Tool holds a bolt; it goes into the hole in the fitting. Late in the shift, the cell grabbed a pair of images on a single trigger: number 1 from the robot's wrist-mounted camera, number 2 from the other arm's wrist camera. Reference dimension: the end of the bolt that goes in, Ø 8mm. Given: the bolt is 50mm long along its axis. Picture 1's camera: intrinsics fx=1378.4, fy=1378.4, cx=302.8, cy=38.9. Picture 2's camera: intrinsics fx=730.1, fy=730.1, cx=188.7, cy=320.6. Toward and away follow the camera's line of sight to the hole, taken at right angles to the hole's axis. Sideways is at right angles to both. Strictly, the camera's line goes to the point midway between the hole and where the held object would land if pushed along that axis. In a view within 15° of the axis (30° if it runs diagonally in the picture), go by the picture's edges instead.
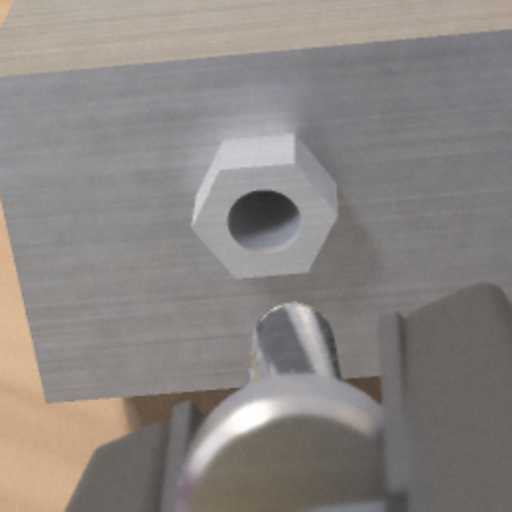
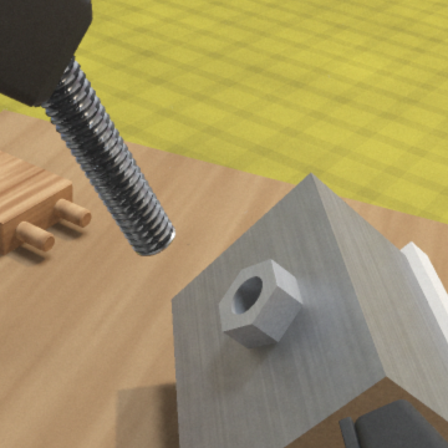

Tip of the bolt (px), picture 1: [293, 342]
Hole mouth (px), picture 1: [264, 222]
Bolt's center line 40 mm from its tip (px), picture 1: [298, 475]
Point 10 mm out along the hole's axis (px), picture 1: [261, 272]
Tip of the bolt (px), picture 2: [155, 241]
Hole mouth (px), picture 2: [246, 295]
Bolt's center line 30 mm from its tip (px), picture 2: [63, 90]
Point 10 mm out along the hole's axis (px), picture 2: [207, 267]
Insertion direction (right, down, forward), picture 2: [0.74, 0.49, 0.47]
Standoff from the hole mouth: 22 mm
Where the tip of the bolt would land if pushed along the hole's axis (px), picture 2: [248, 307]
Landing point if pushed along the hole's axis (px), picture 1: [295, 219]
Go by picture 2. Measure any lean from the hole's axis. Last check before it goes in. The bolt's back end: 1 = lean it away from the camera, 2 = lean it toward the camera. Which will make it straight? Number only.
1
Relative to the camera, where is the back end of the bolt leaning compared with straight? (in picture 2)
Toward the camera
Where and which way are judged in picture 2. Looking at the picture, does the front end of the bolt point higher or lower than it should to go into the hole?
lower
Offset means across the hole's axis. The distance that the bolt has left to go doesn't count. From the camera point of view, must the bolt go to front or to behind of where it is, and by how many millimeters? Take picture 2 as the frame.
To behind, 3 mm
